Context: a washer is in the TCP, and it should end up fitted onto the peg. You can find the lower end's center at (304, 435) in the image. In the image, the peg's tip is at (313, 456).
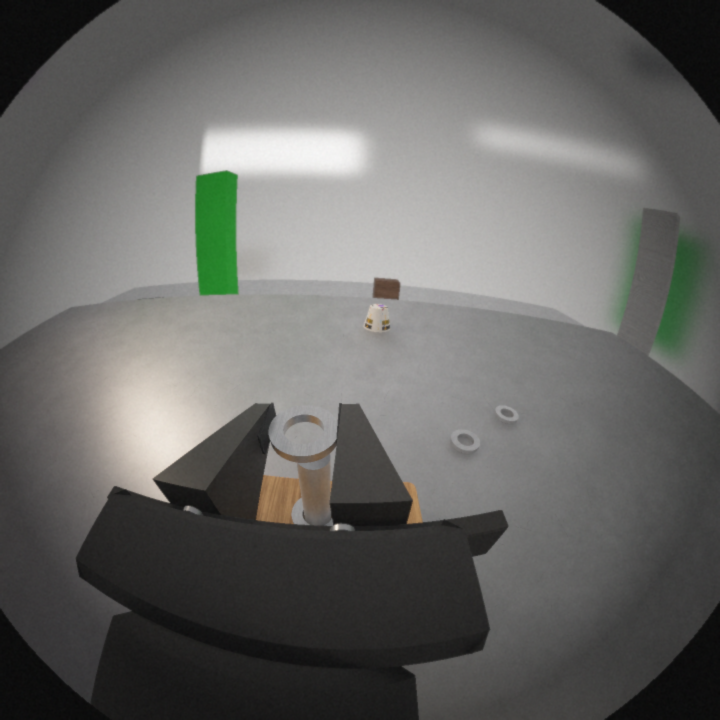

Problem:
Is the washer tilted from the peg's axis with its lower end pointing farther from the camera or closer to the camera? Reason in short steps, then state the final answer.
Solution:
If it were straight, the washer would be seen about 46° from end-on
It's seen about 43° from end-on
Its upper end leans 46 - 43 = 3° closer to the camera, so its lower end points farther from the camera
Answer: farther
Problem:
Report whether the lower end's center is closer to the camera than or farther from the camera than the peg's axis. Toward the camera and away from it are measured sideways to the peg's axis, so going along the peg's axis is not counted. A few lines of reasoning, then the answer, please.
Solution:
Lower end at (304, 435), peg at (313, 456)
Gap along the axis ≈ 7.9 mm
Pushed straight on, it lands at (305, 449)
Its miss has a component of 6.9 px farther from the camera
Scale that way ≈ 1.82 px/mm
Offset = 6.9 / 1.82 = 3.8 mm
Answer: farther
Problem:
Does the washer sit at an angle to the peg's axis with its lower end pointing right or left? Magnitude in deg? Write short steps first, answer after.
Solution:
Lower end at (304, 435)
10 mm back along its center line: (302, 417)
If it were straight, that would be at (303, 416)
The difference has a component of 1.0 px left
At about 2.75 px/mm, that's 1.0 / 2.75 = 0.4 mm
Its upper end leans asin(0.4 / 10) = 2° that way, so its lower end points right
Answer: right, 2°
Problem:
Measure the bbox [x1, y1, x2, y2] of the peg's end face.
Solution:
[296, 444, 330, 469]
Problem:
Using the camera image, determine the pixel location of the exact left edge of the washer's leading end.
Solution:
(270, 437)
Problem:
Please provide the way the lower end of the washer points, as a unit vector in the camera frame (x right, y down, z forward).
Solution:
[-0.04, 0.85, 0.53]
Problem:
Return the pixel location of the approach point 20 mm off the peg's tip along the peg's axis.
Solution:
(311, 418)
